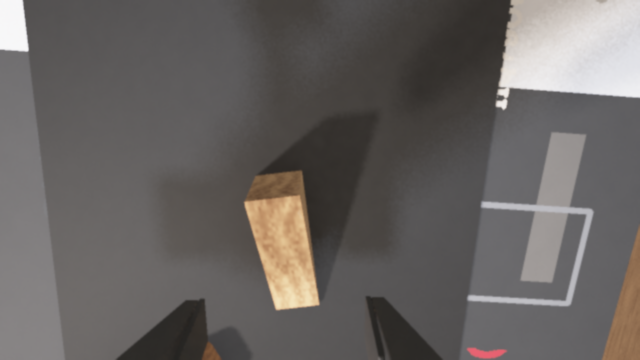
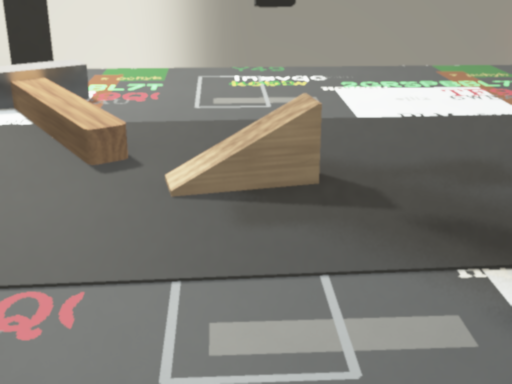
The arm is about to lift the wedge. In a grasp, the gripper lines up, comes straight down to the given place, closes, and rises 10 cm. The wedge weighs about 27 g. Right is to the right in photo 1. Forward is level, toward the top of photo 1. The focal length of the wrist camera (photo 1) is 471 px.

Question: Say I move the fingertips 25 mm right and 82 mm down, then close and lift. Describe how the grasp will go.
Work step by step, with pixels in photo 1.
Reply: Open fingertips: (288, 231) and (395, 230)
Their height above the table: 11 mm
Way in: a finger hits the wedge at (283, 233).
Answer: A finger hits the wedge on the way in.

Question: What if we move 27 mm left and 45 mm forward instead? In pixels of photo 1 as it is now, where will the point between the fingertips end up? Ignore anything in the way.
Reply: (202, 197)

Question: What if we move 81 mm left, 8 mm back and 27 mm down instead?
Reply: (92, 301)

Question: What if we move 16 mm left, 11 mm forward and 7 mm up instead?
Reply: (236, 302)
